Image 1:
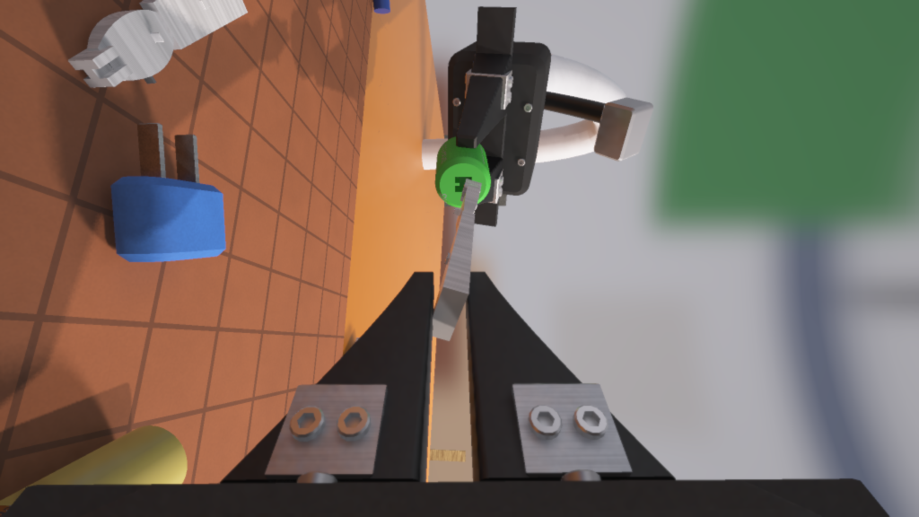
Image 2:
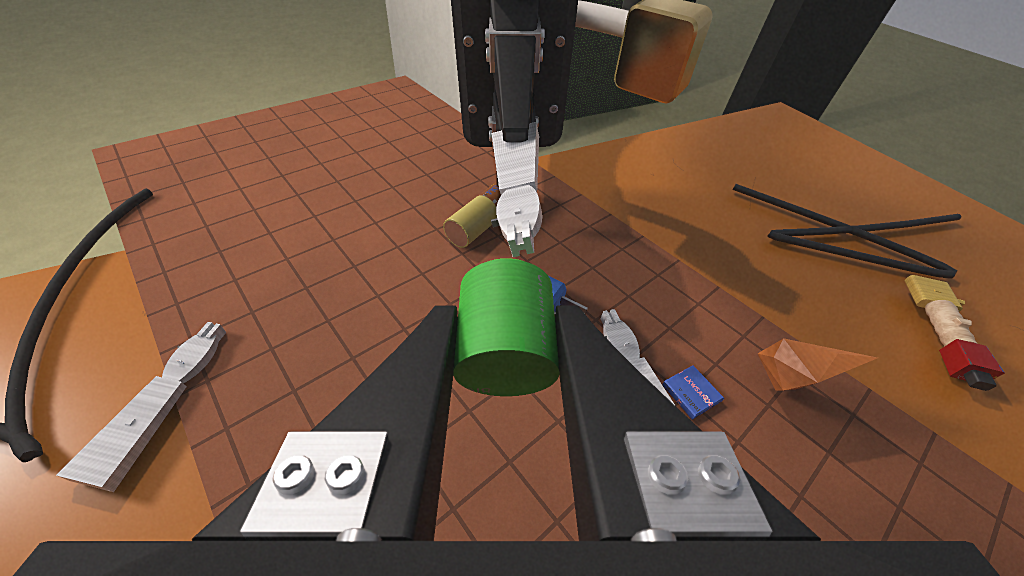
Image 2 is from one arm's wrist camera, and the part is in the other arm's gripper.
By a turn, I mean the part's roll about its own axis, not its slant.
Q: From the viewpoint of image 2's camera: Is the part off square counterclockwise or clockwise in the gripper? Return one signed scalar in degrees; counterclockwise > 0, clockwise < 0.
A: 15
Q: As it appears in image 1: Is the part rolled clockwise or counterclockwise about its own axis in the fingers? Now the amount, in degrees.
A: 15° clockwise
